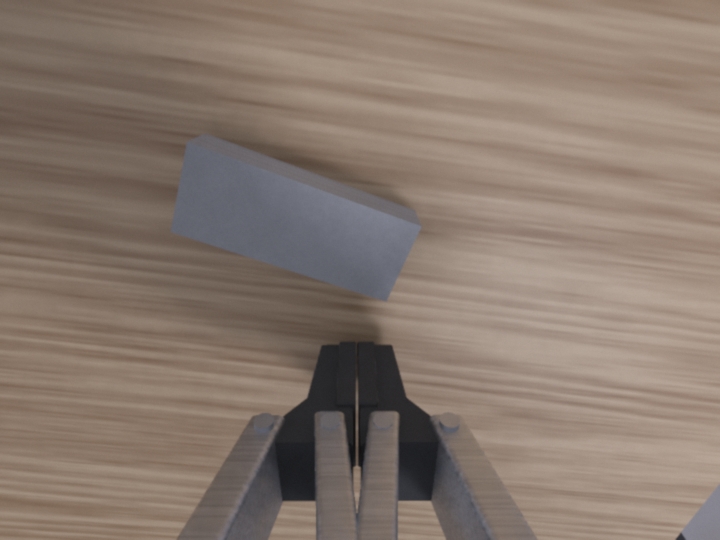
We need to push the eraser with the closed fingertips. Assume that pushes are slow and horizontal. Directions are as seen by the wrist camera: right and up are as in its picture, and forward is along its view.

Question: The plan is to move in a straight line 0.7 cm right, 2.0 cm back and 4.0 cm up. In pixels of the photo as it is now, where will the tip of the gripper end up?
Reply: [383, 237]

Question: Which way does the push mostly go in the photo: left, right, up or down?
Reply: up

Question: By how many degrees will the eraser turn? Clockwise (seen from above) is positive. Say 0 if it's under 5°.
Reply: -39

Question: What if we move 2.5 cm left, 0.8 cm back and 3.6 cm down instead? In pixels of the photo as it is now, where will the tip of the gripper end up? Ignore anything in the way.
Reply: [270, 501]

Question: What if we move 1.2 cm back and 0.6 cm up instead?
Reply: [356, 359]
